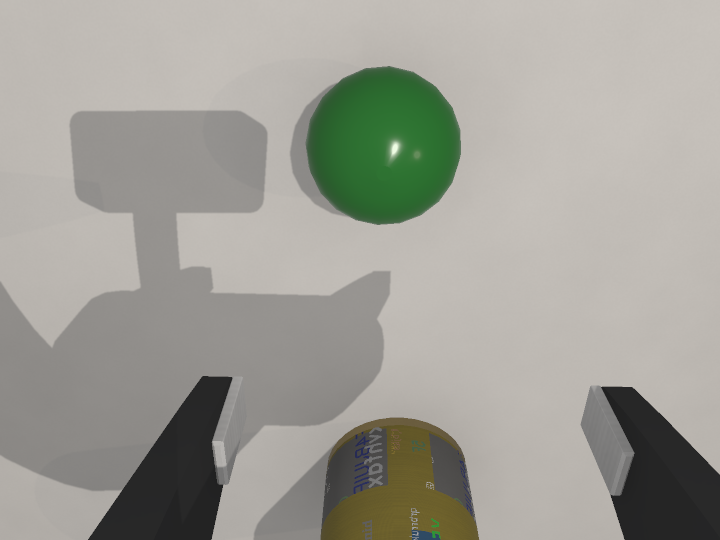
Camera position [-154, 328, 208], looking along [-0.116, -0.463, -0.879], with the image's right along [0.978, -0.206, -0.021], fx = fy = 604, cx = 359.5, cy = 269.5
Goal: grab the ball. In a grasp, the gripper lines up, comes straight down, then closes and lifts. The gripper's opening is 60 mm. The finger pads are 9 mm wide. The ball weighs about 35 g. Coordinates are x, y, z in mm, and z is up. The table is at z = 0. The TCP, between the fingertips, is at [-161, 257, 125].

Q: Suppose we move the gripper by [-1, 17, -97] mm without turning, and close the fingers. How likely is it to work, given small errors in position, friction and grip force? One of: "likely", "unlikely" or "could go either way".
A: likely

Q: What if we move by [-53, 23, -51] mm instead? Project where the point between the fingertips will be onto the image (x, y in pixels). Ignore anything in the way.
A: [173, 220]

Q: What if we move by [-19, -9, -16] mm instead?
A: [329, 397]
